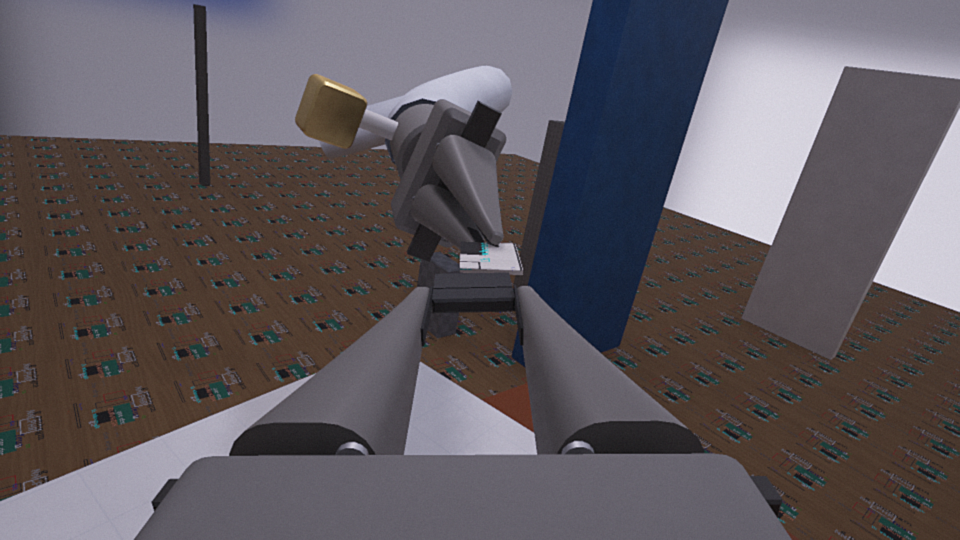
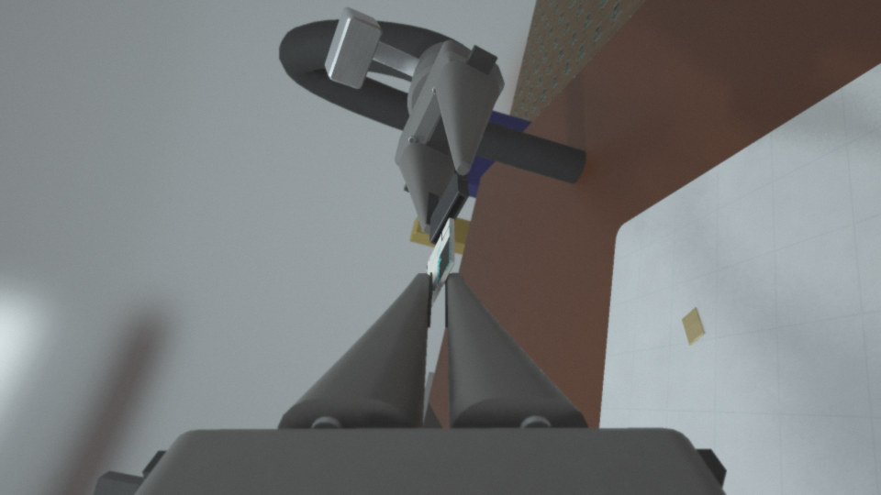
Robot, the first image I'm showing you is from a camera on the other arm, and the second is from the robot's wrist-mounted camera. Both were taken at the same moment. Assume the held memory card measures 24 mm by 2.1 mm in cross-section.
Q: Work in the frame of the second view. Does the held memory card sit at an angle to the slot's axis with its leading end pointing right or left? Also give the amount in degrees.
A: right, 1 deg
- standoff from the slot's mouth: 6.7 mm
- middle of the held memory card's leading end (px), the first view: x=491, y=271
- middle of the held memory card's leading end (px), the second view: x=440, y=242
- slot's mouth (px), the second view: x=448, y=220
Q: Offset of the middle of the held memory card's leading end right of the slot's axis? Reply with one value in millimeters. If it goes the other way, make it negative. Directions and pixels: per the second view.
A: -3.6
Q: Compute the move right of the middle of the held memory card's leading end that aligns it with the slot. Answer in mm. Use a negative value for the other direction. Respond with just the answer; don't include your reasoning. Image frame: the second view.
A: 3.6
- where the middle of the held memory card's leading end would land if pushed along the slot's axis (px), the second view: x=440, y=233
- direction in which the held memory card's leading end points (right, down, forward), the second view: [0.02, -0.53, 0.85]
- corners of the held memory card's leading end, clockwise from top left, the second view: x=449, y=217, x=454, y=219, x=431, y=265, x=426, y=263
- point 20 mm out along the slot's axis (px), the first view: x=471, y=260
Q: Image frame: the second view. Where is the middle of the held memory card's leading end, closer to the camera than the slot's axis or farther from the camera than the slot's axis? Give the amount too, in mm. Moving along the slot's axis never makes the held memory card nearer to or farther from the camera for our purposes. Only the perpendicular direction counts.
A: farther, 6.5 mm
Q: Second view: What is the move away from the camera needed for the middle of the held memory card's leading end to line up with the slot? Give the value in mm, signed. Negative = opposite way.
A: -6.5
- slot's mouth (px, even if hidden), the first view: x=472, y=279
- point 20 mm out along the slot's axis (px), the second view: x=449, y=245
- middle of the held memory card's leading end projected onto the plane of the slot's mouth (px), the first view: x=492, y=278
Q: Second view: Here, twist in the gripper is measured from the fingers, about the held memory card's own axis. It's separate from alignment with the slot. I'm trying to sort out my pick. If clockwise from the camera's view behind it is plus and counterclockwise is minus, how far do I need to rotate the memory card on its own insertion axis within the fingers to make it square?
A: -23°
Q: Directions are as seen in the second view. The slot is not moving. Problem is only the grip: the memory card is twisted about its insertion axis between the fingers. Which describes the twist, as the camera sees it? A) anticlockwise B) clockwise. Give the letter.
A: B
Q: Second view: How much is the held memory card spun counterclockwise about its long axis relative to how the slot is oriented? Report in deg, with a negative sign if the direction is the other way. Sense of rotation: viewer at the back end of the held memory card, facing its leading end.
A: 4
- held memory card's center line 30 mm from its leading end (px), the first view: x=488, y=246
